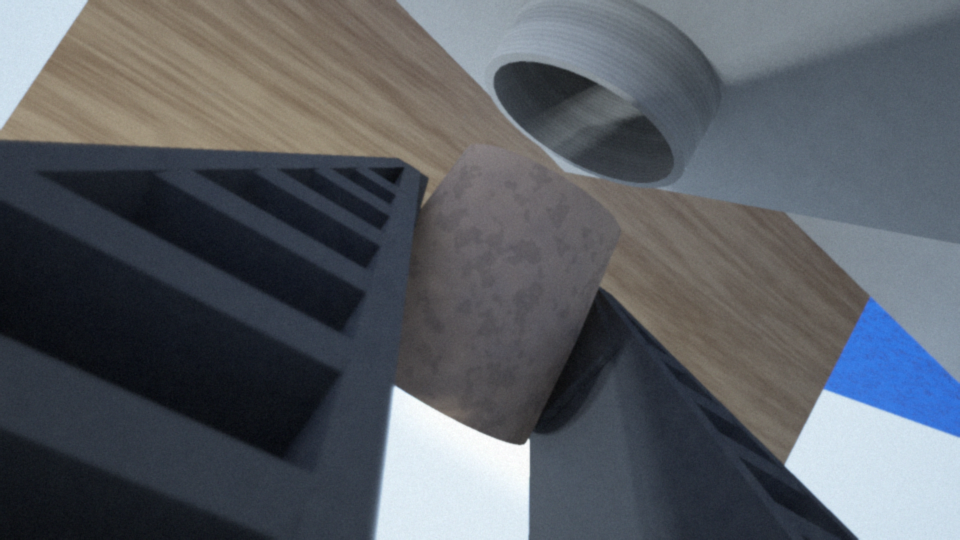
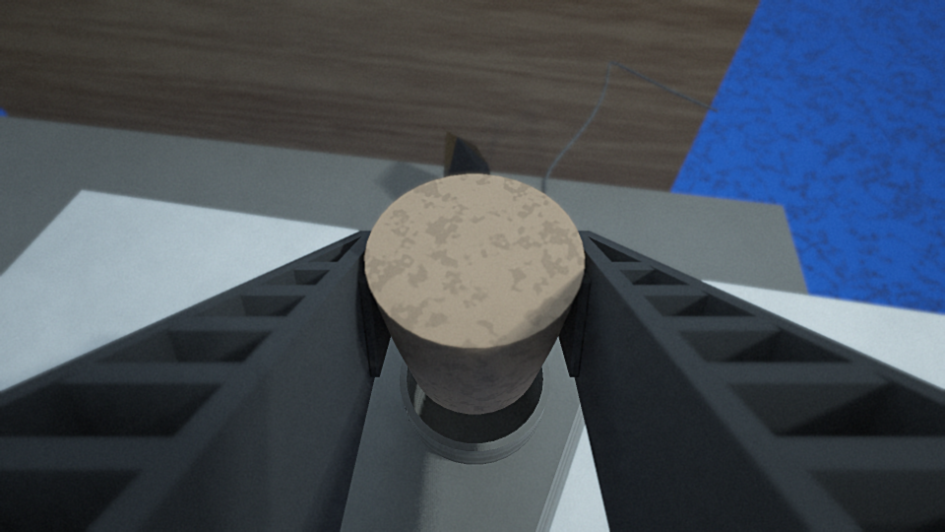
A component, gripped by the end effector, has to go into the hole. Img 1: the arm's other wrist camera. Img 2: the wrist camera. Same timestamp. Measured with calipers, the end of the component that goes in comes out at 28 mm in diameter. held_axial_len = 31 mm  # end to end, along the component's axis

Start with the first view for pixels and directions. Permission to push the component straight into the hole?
Yes. It's lined up and straight, so guide it straight in.
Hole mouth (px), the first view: (579, 128)
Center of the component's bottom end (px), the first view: (541, 194)
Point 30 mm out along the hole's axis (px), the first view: (474, 310)
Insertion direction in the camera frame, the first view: [0.50, -0.86, 0.08]
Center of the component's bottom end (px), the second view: (474, 349)
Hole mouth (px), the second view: (474, 373)
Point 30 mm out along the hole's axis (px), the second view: (474, 296)
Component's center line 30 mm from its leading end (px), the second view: (474, 251)
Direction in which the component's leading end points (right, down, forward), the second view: [0.00, 0.58, 0.81]
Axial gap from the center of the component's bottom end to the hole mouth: 11.1 mm
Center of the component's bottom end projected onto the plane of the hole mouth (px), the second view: (474, 373)
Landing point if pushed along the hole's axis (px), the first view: (579, 128)
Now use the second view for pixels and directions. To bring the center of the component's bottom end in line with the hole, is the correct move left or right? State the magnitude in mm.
0.0 mm
